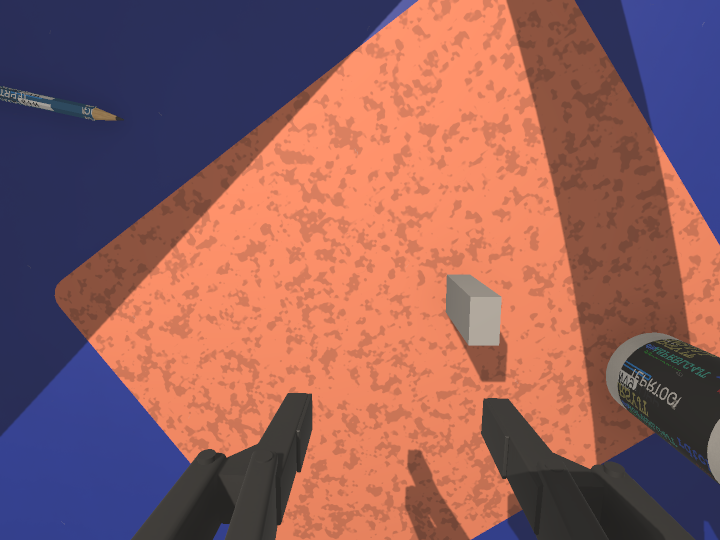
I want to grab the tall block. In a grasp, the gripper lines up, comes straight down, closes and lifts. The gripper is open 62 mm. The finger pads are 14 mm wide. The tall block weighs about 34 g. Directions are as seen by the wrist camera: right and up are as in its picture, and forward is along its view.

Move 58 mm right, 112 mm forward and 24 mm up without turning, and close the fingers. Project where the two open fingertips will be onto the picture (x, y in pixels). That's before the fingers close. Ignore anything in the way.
(422, 312) and (518, 314)

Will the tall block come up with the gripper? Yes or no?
Yes
